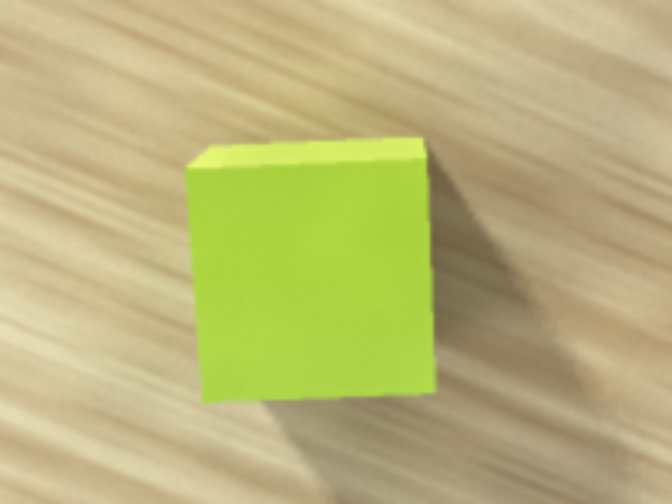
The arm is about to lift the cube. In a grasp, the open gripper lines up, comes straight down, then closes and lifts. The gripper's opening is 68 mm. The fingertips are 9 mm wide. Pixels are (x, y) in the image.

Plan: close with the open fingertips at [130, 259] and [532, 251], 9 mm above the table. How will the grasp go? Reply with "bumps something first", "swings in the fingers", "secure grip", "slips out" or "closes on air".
secure grip
